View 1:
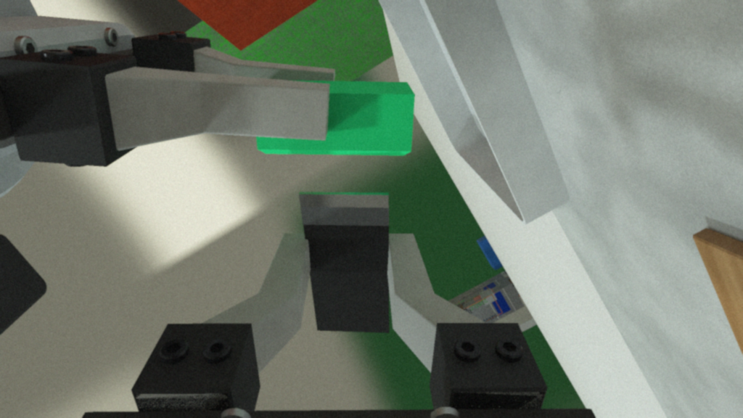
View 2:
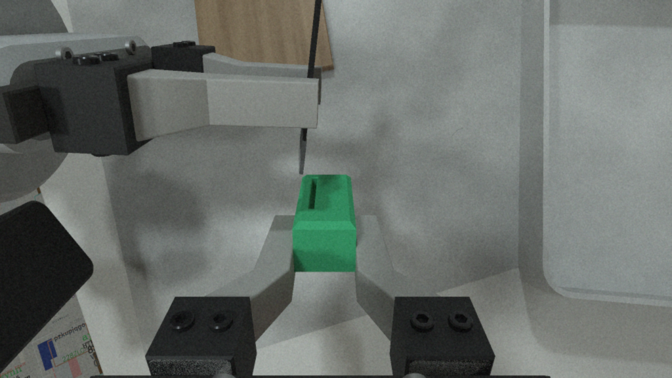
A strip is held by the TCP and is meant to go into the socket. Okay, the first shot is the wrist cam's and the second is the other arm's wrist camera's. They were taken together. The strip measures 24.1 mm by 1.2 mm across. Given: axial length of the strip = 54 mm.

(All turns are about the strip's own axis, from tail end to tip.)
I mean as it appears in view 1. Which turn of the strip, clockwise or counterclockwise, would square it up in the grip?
counterclockwise

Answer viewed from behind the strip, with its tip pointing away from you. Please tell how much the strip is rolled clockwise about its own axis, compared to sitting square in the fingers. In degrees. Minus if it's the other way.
-5

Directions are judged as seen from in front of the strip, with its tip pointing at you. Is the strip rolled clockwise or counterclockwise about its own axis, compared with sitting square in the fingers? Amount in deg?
clockwise, 5°

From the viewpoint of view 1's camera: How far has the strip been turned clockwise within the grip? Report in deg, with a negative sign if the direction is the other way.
+5
